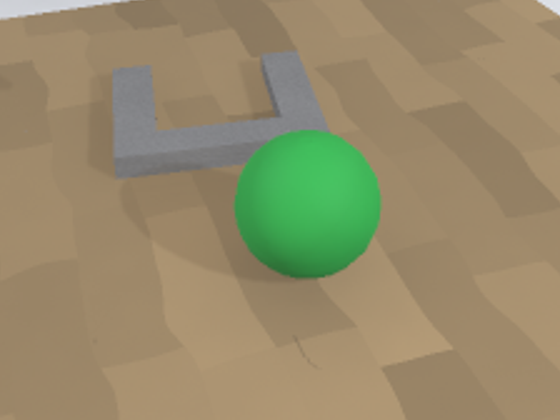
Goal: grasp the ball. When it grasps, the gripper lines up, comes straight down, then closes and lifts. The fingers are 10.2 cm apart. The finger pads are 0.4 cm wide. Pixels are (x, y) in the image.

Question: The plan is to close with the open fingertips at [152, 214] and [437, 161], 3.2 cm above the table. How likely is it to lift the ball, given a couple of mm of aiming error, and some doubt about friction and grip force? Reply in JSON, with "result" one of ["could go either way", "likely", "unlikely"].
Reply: {"result": "likely"}
